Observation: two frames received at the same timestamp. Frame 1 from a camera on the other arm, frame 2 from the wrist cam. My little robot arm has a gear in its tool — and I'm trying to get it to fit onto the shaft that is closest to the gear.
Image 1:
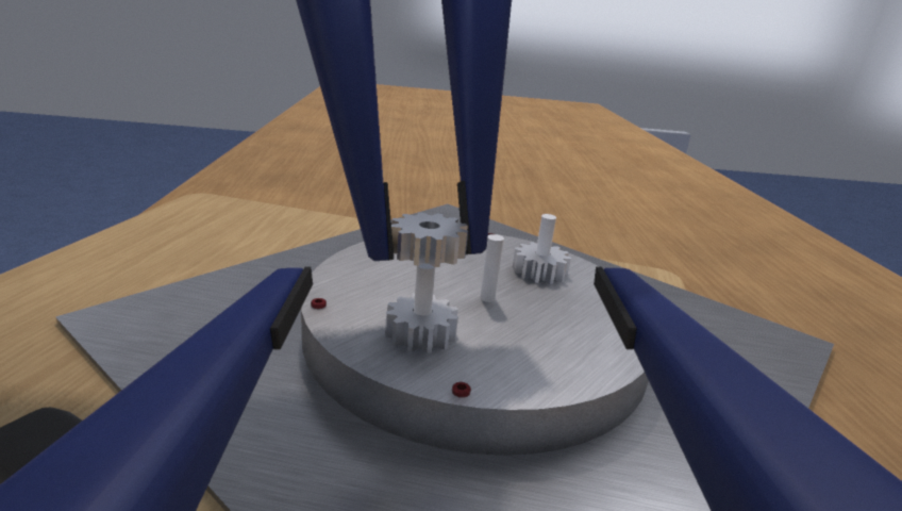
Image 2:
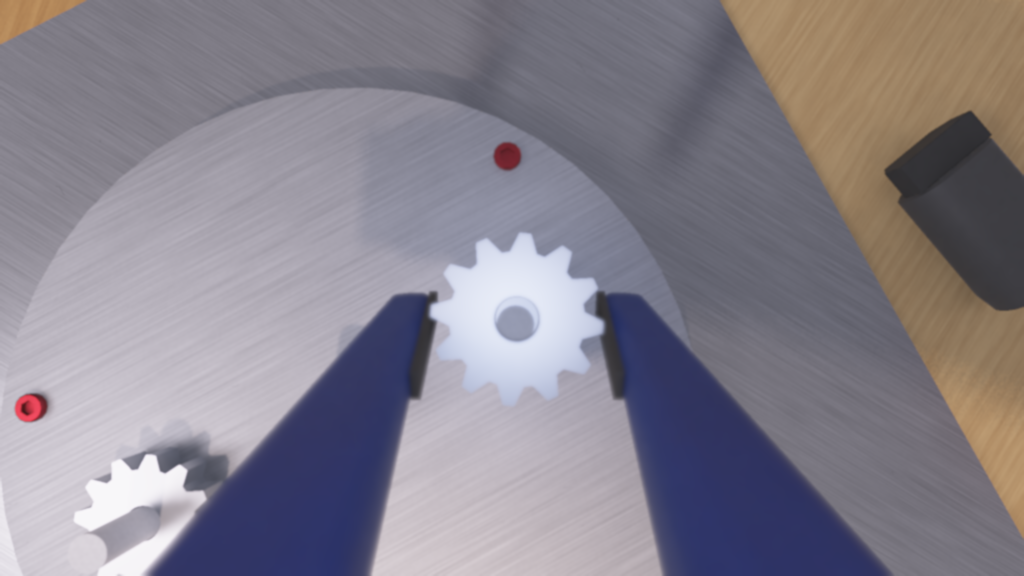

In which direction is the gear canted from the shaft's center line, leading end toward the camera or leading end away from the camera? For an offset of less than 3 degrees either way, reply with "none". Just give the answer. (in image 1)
none
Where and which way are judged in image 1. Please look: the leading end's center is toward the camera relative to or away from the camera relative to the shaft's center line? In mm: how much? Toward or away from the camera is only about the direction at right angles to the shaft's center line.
1.2 mm toward
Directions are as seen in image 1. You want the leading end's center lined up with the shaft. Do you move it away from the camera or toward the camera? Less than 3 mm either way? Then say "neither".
neither
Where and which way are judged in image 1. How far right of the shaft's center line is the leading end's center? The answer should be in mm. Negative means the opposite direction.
+0.2
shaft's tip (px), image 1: (426, 264)
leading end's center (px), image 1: (427, 251)
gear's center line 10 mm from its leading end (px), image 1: (429, 227)
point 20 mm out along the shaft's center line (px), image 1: (429, 217)
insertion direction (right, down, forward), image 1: [-0.09, 0.91, 0.40]
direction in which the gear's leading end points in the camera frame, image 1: [-0.09, 0.92, 0.39]
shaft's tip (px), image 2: (515, 324)
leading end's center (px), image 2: (516, 318)
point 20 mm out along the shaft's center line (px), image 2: (515, 324)
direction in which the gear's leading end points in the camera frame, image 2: [0.00, 0.04, 1.00]
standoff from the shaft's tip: 6.4 mm
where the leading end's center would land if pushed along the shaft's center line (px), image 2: (516, 318)
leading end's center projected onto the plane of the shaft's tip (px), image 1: (426, 266)
